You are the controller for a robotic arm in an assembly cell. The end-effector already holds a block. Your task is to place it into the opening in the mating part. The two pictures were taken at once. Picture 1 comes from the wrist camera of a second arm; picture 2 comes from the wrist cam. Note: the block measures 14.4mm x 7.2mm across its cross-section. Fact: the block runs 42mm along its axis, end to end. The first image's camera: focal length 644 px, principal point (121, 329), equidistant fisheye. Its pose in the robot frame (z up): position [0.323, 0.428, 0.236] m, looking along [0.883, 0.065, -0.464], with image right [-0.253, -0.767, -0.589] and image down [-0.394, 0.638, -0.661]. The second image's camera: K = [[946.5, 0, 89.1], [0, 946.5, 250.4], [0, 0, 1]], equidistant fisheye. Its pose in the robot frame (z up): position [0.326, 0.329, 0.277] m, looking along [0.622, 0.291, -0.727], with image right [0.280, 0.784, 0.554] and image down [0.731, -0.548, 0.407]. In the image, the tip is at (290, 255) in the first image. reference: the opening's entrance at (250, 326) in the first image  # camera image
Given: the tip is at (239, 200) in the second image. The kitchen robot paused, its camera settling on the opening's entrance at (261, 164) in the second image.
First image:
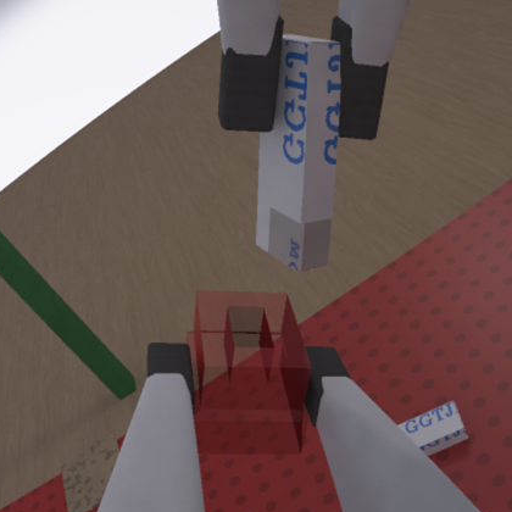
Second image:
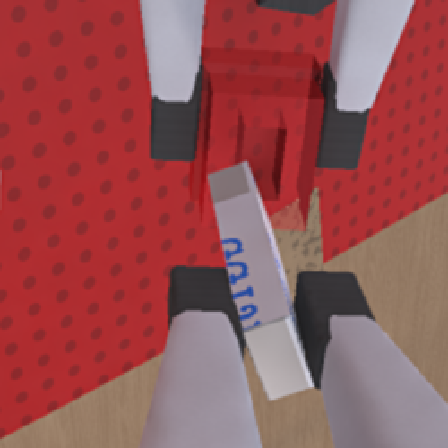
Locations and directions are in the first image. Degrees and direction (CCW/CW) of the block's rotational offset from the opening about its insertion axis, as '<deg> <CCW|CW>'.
23.9 CCW

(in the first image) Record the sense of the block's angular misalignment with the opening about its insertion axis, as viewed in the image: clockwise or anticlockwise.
anticlockwise

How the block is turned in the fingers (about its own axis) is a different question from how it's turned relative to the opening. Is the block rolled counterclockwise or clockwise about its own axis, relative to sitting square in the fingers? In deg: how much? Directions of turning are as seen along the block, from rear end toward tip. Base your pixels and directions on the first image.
Counterclockwise, 23.8°

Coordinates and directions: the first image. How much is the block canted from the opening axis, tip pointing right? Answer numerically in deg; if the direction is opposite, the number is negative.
3.8

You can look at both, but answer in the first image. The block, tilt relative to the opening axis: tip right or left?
Right

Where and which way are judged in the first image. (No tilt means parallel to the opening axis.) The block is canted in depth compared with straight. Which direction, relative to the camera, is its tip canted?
Toward the camera

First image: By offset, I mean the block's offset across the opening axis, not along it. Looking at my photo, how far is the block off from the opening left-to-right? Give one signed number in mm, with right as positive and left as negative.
+6.1 mm

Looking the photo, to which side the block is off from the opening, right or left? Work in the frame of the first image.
Right
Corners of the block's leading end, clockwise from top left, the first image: (255, 245), (284, 239), (327, 266), (297, 272)
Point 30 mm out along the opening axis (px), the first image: (266, 192)
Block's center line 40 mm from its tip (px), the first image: (300, 48)
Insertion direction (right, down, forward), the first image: [0.00, 0.83, 0.56]
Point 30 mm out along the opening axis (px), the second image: (282, 243)
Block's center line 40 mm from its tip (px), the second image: (277, 352)
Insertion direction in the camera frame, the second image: [0.05, -0.51, 0.86]
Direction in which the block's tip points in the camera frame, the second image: [0.00, -0.57, 0.82]
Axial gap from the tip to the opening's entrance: 17.6 mm
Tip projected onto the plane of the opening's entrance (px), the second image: (231, 157)
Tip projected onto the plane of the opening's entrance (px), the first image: (278, 329)

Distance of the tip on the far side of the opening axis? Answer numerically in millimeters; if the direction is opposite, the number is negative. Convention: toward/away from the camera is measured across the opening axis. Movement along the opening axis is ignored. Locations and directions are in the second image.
-2.9

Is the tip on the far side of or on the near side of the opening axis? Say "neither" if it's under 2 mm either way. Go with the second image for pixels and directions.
Near side
